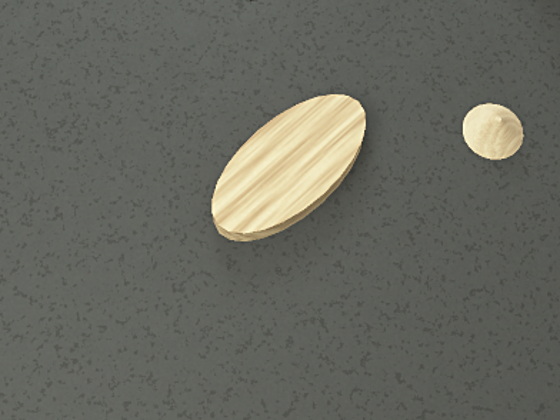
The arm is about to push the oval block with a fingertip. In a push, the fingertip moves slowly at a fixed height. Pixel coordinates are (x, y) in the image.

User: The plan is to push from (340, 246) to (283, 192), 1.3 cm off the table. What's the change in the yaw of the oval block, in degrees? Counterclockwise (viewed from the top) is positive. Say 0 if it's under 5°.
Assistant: -20
